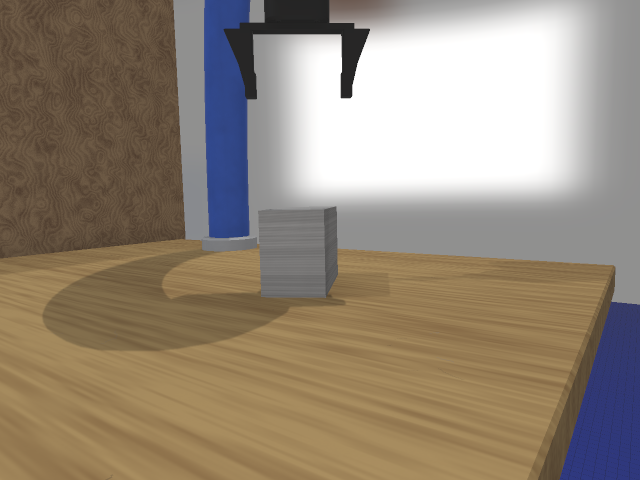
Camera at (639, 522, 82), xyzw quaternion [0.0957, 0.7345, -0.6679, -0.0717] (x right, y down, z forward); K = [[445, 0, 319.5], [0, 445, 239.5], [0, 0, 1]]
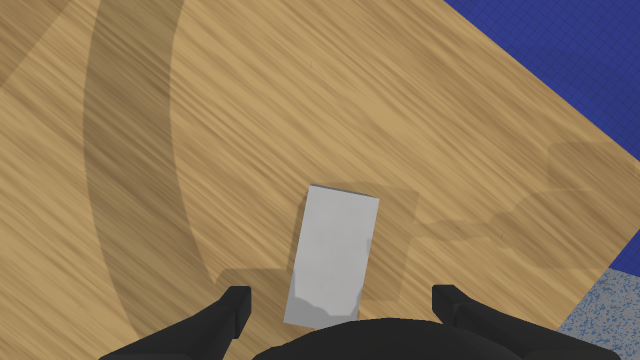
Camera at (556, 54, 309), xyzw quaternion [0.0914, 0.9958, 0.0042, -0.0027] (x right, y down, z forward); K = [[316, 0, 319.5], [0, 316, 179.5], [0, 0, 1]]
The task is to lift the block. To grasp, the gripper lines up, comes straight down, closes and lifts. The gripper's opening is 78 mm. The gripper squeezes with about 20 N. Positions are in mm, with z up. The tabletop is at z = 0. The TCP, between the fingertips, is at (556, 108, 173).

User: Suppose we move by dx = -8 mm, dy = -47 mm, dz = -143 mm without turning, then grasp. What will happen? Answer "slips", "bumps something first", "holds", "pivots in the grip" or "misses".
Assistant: slips

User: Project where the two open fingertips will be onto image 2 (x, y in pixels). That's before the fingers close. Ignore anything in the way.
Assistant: (285, 183) and (373, 183)
